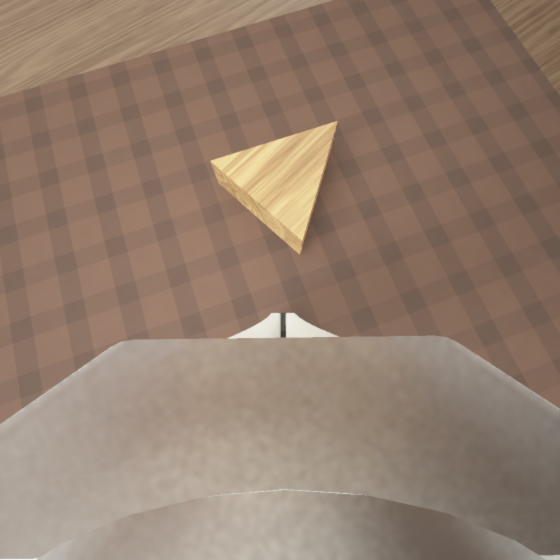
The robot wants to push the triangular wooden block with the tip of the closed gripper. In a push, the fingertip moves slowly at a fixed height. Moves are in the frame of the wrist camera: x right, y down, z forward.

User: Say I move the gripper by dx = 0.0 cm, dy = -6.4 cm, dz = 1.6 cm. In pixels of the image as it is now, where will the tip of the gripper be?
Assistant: (282, 217)

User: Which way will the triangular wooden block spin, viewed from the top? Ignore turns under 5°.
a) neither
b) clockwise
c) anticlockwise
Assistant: c
